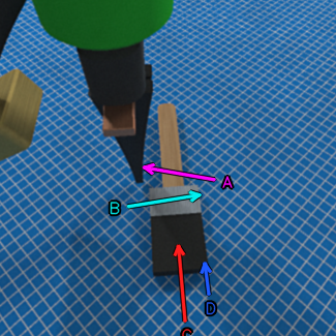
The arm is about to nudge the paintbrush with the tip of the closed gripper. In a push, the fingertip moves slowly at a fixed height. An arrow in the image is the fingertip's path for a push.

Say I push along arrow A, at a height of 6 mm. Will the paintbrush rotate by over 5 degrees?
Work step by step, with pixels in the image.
The push goes from (214, 179) to (144, 167).
In the image, it goes mostly left.
The center of mass is at (173, 191).
The push's line passes above the center of mass.
Pushing left, above the center of mass, turns it counterclockwise.
Answer: Yes
